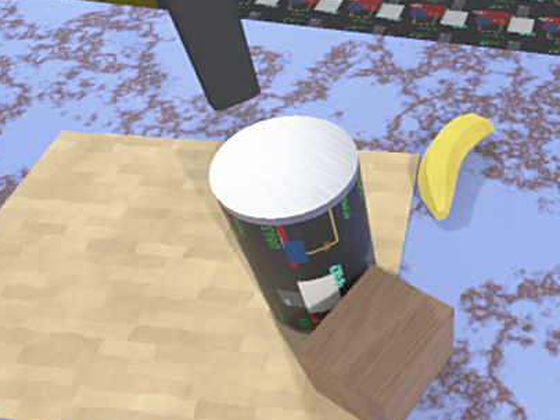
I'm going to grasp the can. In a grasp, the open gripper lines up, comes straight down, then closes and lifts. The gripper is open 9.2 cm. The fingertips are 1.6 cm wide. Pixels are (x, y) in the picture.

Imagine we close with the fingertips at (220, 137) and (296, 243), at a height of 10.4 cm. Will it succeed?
Yes
